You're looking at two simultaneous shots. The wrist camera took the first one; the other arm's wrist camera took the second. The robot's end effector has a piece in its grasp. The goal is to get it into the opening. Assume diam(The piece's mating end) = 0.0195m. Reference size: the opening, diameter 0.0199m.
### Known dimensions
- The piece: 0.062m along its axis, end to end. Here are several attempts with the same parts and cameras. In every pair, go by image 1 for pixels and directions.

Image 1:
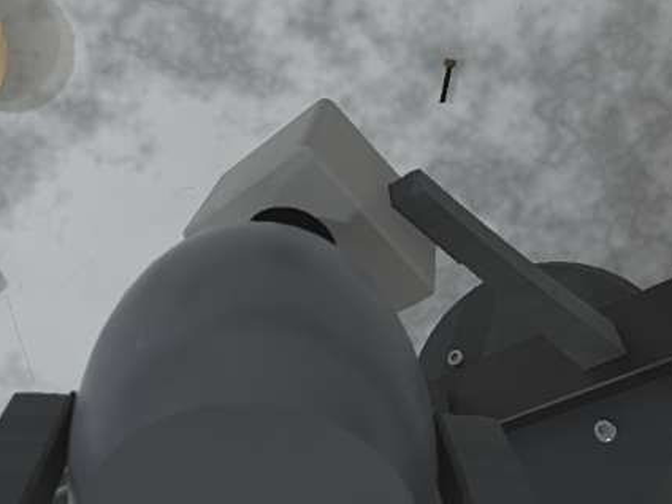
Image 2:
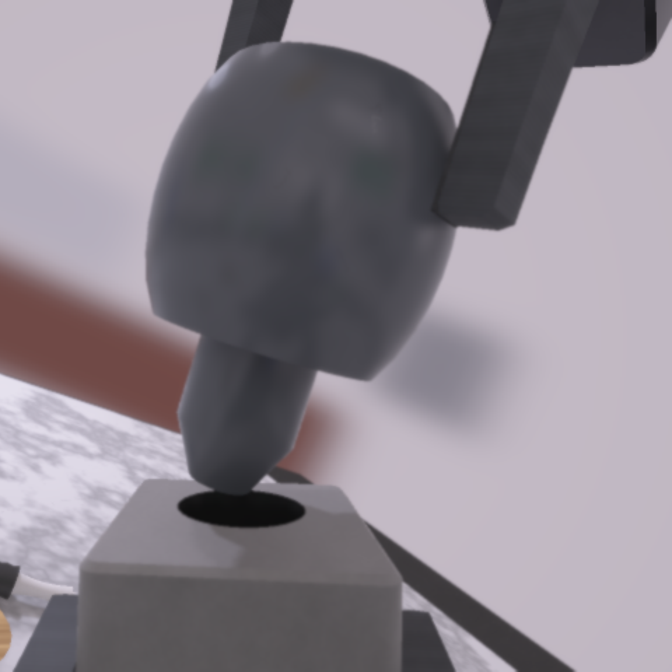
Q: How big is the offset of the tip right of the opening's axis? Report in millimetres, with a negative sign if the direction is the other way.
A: -5.0
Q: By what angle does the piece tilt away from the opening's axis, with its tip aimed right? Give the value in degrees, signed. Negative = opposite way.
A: -11
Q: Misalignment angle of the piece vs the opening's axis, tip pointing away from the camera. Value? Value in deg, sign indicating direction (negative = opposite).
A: 12
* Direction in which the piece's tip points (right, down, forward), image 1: [0.04, -0.28, 0.96]
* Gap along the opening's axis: 3.1 mm

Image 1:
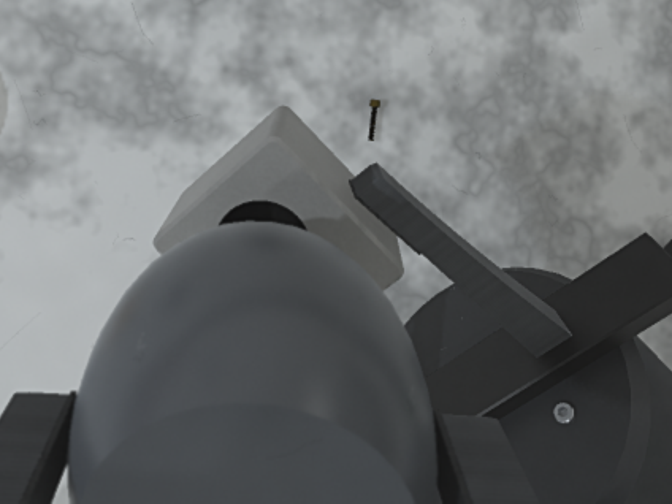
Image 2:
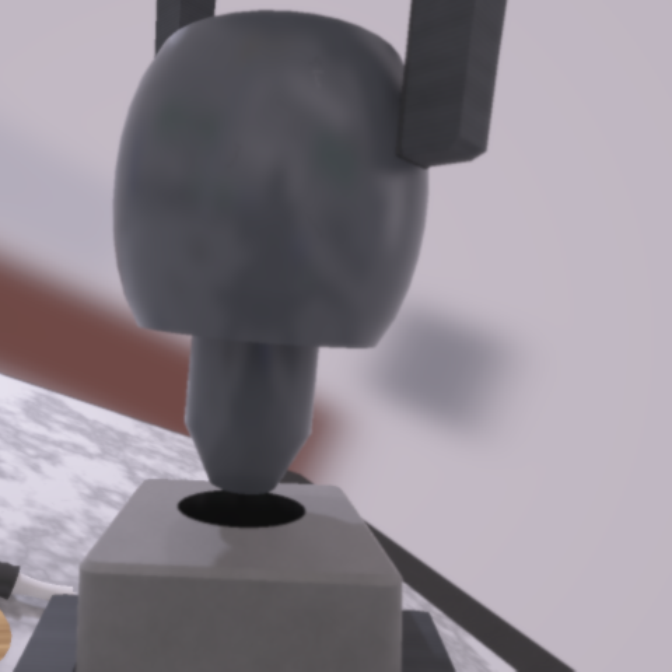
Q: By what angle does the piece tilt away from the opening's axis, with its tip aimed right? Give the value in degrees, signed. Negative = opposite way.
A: -5
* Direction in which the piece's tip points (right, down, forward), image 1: [0.04, -0.28, 0.96]
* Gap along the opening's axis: 3.8 mm
